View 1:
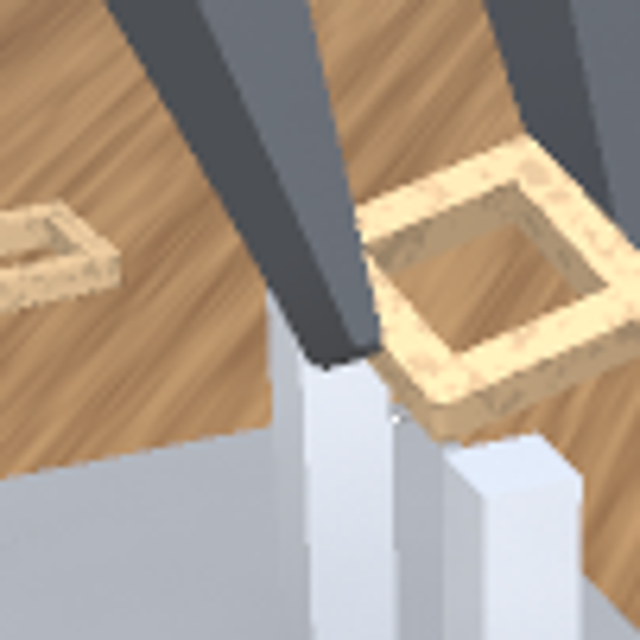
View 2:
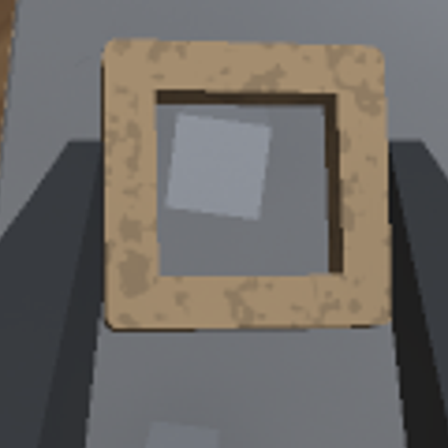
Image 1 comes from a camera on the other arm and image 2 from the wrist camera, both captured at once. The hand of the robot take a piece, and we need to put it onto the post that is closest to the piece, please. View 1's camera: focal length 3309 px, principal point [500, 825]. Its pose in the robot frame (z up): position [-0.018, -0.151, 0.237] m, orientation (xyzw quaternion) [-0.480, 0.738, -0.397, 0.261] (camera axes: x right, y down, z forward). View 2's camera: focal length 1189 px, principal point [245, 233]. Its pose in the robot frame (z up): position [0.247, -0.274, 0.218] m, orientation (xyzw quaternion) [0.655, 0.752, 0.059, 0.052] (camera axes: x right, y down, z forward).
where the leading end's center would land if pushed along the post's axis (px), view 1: [486, 468]
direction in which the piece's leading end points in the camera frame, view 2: [-0.18, 0.14, 0.97]
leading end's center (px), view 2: [239, 192]

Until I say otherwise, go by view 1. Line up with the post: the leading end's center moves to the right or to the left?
right
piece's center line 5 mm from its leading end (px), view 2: [248, 183]

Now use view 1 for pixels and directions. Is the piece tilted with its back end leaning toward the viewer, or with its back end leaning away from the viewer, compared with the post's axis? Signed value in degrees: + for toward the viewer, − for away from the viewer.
20
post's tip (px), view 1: [511, 464]

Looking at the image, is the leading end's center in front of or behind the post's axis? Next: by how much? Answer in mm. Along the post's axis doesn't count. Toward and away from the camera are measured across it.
in front, 0.7 mm

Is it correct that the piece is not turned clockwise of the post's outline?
Yes

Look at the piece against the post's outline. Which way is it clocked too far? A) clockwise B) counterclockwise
B
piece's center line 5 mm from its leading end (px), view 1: [484, 271]
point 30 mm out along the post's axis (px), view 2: [210, 200]
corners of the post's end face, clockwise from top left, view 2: [177, 113], [271, 126], [258, 219], [165, 206]

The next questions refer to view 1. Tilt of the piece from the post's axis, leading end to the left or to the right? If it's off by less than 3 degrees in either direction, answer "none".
none
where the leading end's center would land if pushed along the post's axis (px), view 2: [240, 173]
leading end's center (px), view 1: [485, 308]
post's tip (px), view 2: [218, 167]
